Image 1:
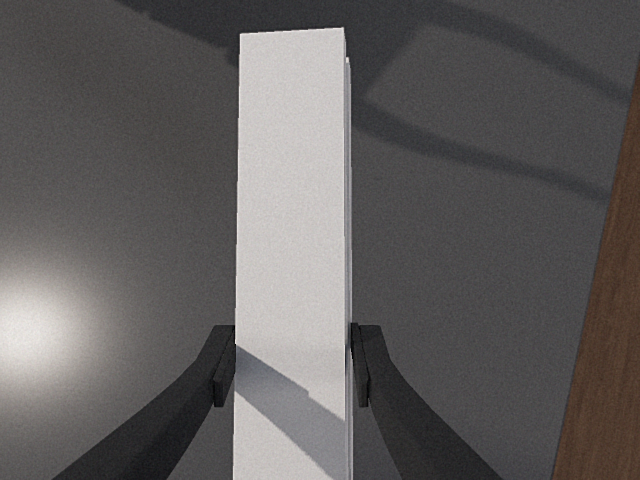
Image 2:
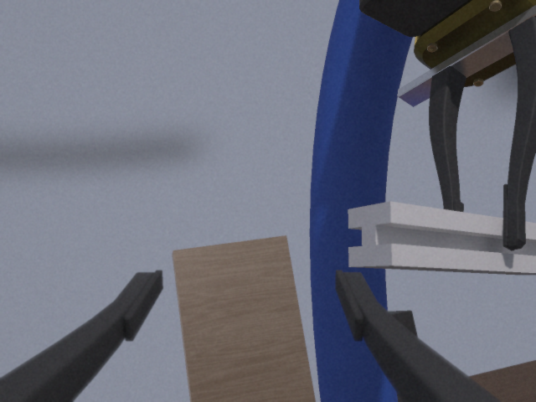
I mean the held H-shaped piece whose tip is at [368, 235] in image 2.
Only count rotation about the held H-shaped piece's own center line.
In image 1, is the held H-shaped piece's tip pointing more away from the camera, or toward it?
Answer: away
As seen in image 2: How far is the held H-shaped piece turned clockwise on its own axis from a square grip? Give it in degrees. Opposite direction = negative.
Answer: 7
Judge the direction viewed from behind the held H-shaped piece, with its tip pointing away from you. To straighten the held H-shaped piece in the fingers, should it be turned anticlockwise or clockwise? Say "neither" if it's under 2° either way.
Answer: clockwise
